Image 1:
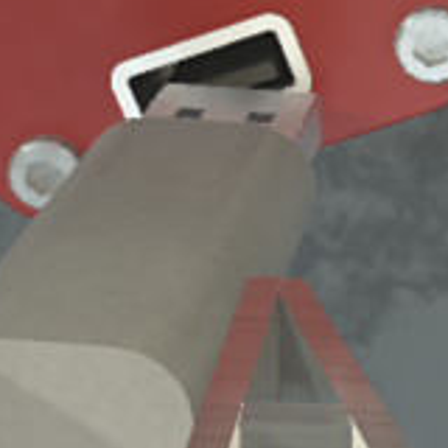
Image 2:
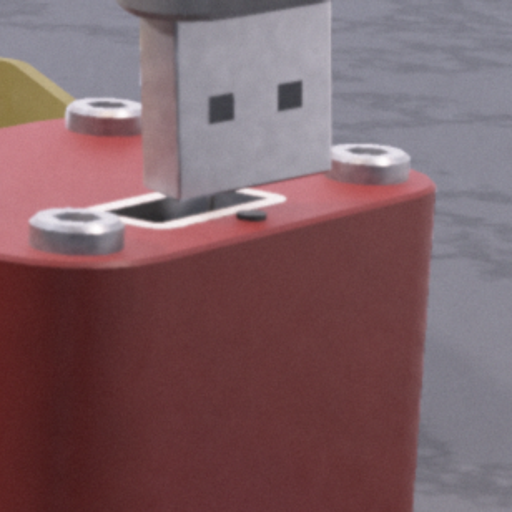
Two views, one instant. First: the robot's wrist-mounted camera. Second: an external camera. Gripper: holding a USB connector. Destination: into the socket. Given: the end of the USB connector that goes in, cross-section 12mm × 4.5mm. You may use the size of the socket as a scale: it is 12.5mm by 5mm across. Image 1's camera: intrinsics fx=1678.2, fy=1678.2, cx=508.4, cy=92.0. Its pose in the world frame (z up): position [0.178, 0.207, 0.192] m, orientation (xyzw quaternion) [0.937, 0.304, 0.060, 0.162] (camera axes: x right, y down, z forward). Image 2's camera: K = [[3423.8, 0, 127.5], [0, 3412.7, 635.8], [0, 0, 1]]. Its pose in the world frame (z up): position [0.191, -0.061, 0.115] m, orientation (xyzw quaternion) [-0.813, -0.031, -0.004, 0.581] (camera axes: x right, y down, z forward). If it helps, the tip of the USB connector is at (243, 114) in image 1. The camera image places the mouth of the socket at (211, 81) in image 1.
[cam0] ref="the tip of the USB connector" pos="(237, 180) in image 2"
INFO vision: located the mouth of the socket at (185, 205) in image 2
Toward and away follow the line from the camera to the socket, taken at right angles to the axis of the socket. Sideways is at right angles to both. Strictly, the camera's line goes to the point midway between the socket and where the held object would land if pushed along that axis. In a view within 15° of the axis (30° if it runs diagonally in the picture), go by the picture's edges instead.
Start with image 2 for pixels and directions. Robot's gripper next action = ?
Swing the USB connector's back end 4° right and 5° farther from the camera, pivoting on its tip. Twist it 21° counterclockwise, as seen from its back end. Shift the USB connector 3 mm left. Then push it straight in.
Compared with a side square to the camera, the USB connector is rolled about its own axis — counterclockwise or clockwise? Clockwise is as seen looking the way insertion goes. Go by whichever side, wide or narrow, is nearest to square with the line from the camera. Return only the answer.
counterclockwise
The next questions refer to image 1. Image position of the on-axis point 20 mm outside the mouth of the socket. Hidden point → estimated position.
(165, 181)
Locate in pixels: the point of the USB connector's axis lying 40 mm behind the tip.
(73, 391)
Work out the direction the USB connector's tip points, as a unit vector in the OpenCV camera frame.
[0.09, -0.37, 0.93]
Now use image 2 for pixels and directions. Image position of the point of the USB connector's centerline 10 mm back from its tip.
(235, 29)
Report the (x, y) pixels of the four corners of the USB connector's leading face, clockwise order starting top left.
(141, 187), (295, 157), (333, 172), (178, 203)
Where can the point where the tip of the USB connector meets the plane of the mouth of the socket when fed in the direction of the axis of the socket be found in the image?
(236, 208)
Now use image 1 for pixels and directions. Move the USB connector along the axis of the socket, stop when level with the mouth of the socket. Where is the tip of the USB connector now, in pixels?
(246, 105)
